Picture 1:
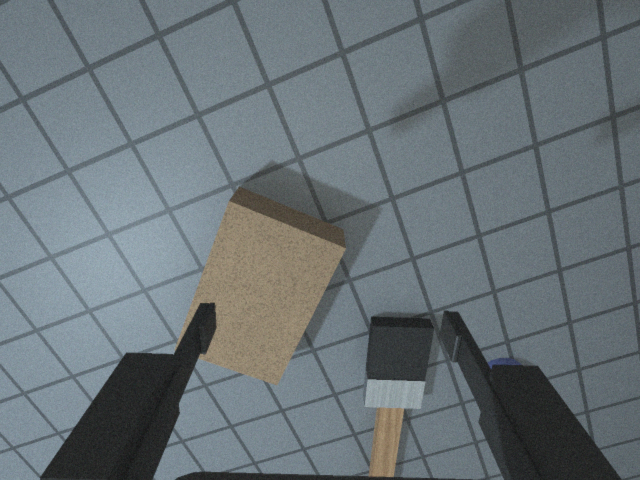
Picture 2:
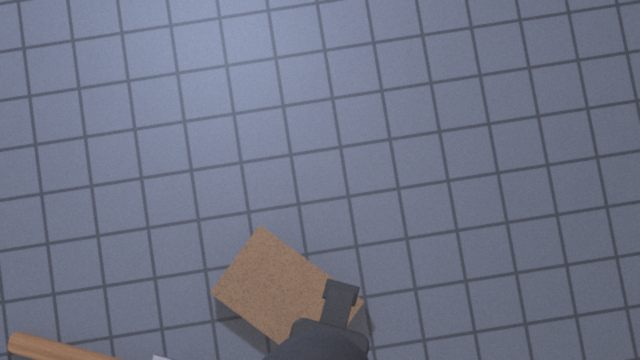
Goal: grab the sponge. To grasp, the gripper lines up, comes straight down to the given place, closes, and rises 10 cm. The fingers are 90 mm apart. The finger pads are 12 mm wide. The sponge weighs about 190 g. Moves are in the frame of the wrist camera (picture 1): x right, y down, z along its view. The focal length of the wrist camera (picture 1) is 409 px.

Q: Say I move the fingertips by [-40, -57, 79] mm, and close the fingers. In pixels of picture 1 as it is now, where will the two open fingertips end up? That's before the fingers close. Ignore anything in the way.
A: [182, 194] and [334, 200]

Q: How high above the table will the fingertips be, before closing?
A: 14 mm

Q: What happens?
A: A finger catches its edge, and pushes it aside.

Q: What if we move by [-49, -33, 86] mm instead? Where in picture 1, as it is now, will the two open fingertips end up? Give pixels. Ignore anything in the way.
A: [171, 234] and [319, 239]

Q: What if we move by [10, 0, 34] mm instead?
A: [253, 302] and [440, 308]

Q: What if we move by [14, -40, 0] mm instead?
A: [251, 215] and [476, 223]

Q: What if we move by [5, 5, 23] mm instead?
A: [240, 317] and [437, 323]

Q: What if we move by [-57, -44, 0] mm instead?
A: [73, 205] and [298, 213]
